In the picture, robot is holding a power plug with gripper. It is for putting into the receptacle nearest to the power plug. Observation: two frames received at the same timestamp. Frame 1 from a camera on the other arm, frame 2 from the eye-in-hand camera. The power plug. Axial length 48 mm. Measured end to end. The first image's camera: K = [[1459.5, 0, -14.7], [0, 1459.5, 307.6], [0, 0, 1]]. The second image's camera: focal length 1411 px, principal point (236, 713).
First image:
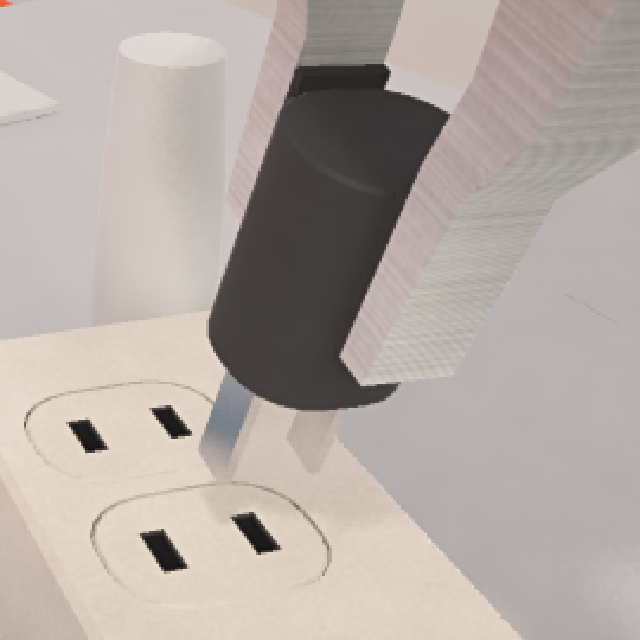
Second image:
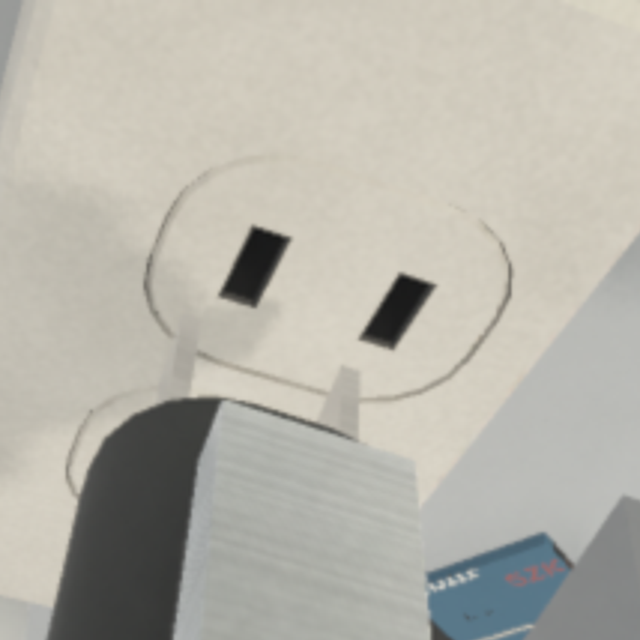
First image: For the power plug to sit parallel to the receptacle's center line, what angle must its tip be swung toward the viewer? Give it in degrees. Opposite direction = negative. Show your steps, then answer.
If it were straight, the power plug would be seen about 56° from end-on
It's seen about 49° from end-on
Its tail end leans 56 - 49 = 7° toward the viewer, so its tip points away from the viewer
So: 7

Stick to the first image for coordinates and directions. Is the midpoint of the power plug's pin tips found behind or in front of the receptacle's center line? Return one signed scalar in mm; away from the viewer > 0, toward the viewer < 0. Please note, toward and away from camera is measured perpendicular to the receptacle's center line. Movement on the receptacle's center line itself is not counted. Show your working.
The first image: tip at (257, 463), receptacle at (209, 541)
The second image: tip at (259, 372), receptacle at (326, 290)
Let g be the gap along the axis, d the offset away from the first image's camera, and s the offset to the right in the first image
s ≈ 4.8 mm
In the first image it looks 10.2 mm out along the axis: 0.8 g + 0.6 d - 0.01 s = 10.2
In the second image it looks -5.0 mm across the axis (right is positive): -0.78 d - 0.63 s = -5.0
Solving: g = 10.9 mm, d = 2.5 mm
So: 2.5

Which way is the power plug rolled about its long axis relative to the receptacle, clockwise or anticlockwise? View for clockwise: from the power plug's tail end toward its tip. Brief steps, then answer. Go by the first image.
Across its tip, its midline runs from (207, 470) to (306, 456)
Matched to the receptacle, that would run from (206, 468) to (308, 458)
So it's rolled about 3° anticlockwise
So: anticlockwise

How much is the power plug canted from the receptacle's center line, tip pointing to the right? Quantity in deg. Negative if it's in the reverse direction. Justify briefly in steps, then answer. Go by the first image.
Tip at (257, 463)
30 mm back along its center line: (333, 274)
If it were straight, that would be at (283, 245)
The difference has a component of 52.6 px to the right
At about 9.09 px/mm, that's 52.6 / 9.09 = 5.8 mm
Its tail end leans asin(5.8 / 30) = 11° that way, so its tip points to the left
So: -11
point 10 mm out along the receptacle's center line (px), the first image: (216, 476)
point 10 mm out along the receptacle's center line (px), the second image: (323, 383)
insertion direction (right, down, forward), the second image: [0.05, -0.87, 0.49]
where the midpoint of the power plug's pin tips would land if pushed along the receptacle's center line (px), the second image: (265, 270)
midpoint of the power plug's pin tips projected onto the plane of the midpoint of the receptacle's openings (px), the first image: (249, 534)
